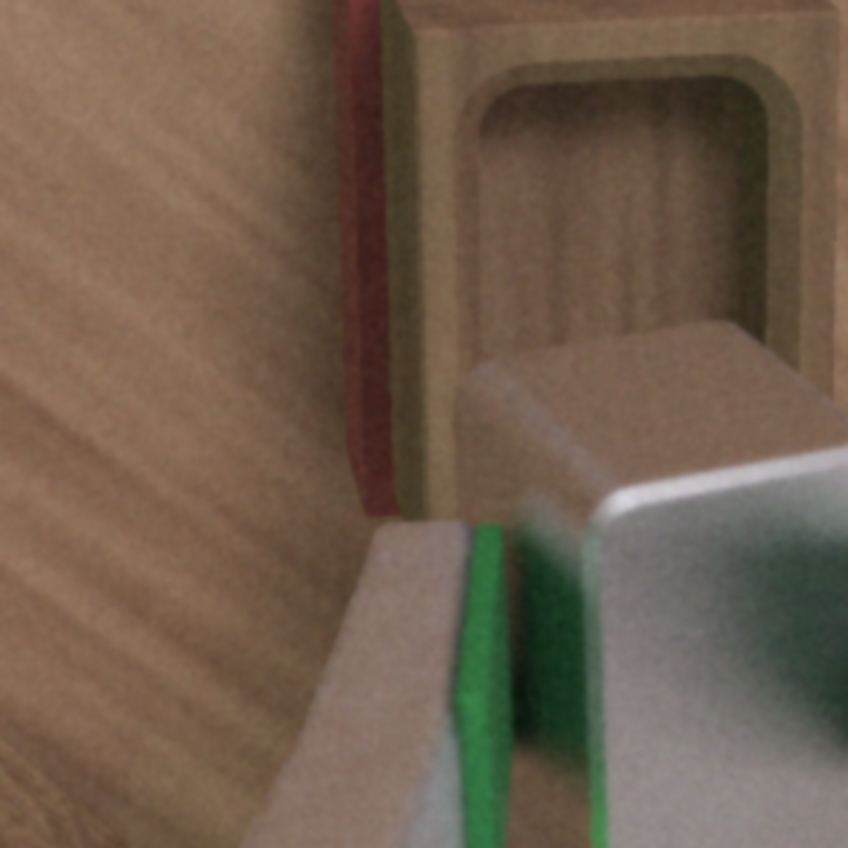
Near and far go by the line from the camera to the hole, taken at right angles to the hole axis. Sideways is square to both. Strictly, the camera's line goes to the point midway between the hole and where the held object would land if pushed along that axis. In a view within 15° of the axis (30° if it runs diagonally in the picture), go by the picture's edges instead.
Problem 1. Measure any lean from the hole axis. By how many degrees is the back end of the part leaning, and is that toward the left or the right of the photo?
10°, toward the right.

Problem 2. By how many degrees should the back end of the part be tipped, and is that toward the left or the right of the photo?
10°, toward the left.

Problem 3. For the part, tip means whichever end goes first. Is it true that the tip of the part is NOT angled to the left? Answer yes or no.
no

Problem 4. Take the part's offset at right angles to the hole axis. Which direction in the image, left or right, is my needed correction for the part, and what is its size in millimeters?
Right, 9 mm

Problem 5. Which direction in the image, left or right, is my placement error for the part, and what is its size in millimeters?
Left, 9 mm

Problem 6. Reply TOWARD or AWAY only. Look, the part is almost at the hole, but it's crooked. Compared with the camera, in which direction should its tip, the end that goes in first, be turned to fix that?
AWAY

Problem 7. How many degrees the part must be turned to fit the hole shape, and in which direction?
2° clockwise
